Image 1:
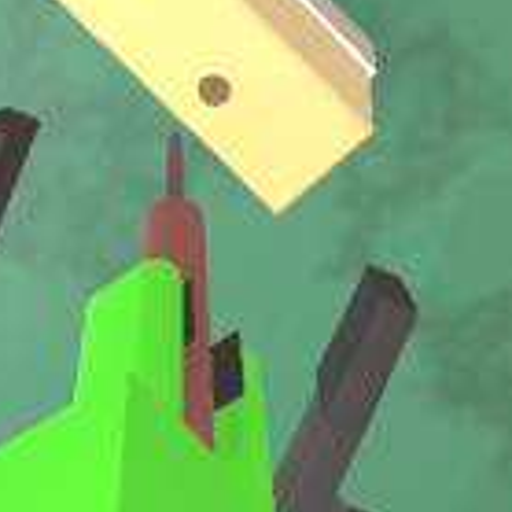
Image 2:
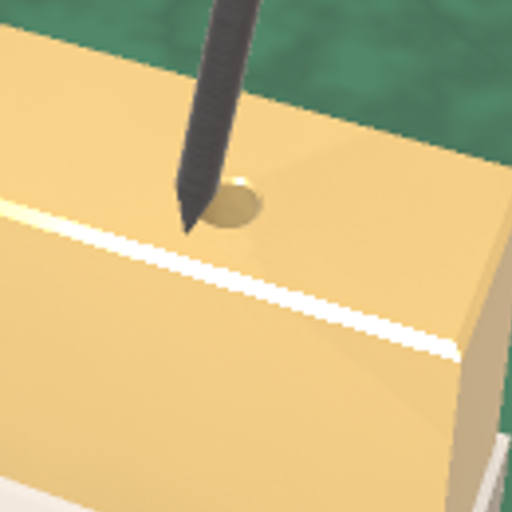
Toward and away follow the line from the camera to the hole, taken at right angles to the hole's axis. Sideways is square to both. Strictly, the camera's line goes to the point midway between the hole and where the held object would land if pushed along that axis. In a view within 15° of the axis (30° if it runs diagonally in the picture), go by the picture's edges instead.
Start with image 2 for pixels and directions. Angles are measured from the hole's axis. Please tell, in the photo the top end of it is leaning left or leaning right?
right

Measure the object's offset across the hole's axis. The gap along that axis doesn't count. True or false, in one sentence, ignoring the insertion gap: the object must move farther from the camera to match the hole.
True, it must move farther from the camera.

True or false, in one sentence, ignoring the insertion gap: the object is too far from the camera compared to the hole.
False, it is not too far from the camera.

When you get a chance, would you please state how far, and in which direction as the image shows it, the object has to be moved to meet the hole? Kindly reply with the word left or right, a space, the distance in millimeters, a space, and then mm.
right 4.4 mm
